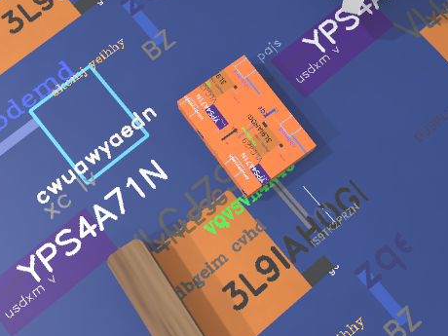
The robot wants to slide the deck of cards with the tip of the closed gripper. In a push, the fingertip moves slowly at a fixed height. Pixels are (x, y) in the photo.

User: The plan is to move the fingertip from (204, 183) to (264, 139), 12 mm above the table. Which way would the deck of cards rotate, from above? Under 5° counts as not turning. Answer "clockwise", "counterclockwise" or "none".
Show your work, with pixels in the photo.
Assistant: In the photo, it goes mostly right.
The center of mass is at (245, 126).
The push's line passes below the center of mass.
Pushing right, below the center of mass, turns it counterclockwise.
Answer: counterclockwise
